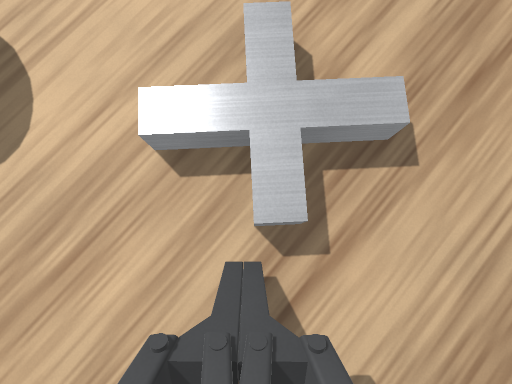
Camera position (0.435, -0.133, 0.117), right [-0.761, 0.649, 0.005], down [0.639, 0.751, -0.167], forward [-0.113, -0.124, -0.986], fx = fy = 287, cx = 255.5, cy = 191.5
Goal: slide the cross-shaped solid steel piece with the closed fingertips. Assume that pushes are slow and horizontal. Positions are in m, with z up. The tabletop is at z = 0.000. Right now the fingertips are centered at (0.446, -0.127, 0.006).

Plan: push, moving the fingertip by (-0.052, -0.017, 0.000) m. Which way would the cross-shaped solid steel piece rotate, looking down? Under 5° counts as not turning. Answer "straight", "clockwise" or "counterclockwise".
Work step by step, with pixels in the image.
The push goes from (243, 273) to (314, 152).
In the image, it goes mostly up.
The center of mass is at (271, 115).
The push's line passes right of the center of mass.
Pushing up, right of the center of mass, turns it counterclockwise.
Answer: counterclockwise
